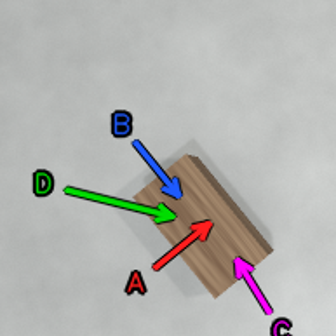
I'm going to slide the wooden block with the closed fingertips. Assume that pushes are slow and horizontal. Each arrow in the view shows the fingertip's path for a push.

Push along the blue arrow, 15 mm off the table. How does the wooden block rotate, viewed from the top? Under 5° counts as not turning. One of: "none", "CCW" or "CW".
none
